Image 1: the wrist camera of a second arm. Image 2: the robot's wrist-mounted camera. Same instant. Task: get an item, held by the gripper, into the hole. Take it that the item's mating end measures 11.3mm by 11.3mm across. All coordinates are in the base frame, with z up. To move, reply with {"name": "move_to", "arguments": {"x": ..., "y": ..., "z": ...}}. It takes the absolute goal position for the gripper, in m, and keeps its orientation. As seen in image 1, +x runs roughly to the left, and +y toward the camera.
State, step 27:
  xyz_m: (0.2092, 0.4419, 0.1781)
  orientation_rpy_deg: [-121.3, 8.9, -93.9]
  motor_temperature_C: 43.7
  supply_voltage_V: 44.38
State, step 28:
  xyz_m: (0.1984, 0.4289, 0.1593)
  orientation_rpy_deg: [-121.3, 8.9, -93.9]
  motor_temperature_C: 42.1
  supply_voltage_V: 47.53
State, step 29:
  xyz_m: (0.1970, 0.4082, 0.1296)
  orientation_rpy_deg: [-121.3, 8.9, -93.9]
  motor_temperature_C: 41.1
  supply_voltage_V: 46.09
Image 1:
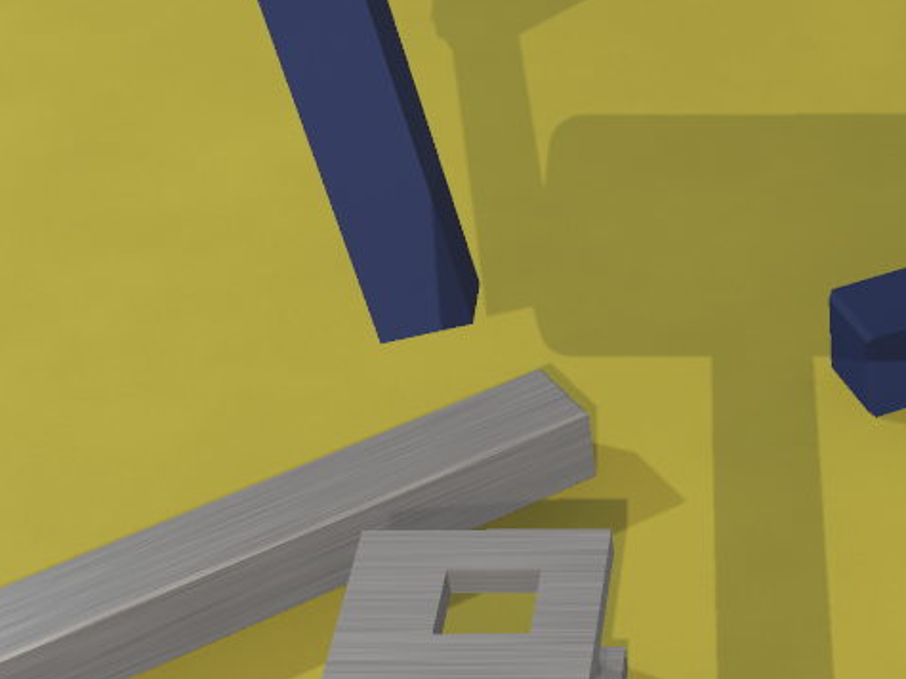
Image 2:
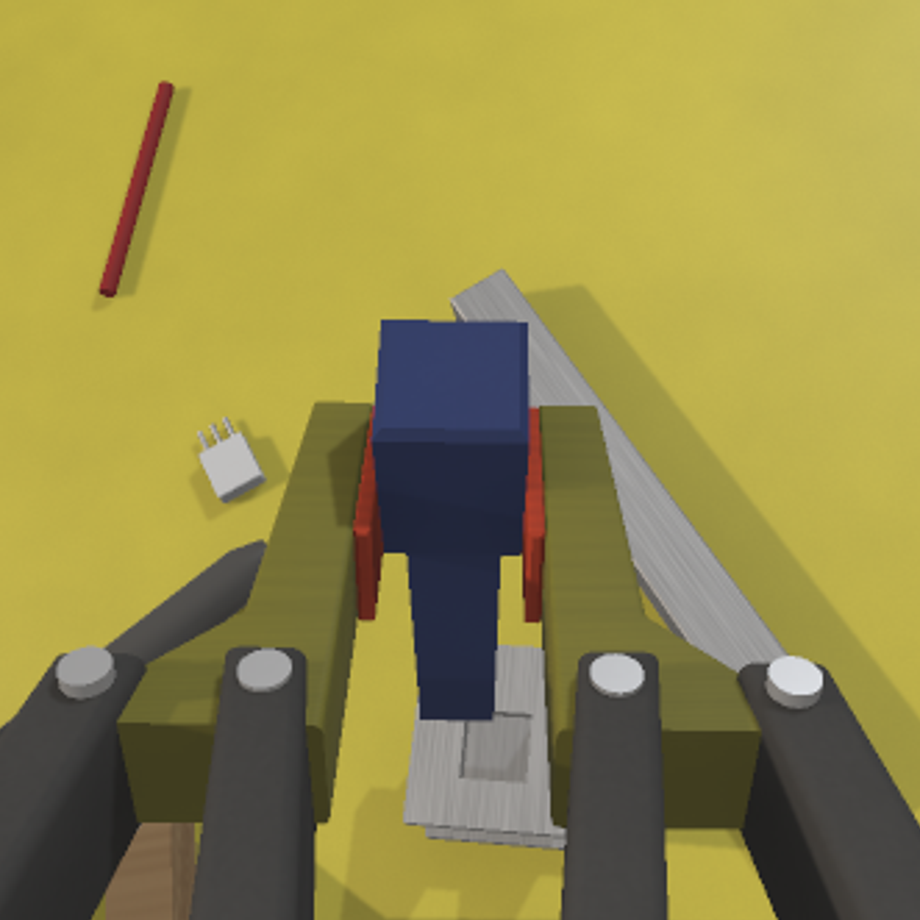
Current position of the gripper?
(0.1970, 0.4082, 0.1296)
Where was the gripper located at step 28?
(0.1984, 0.4289, 0.1593)
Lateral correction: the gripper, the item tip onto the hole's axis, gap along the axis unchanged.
{"name": "move_to", "arguments": {"x": 0.1962, "y": 0.4086, "z": 0.1296}}
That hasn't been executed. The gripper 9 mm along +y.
{"name": "move_to", "arguments": {"x": 0.1970, "y": 0.4172, "z": 0.1296}}
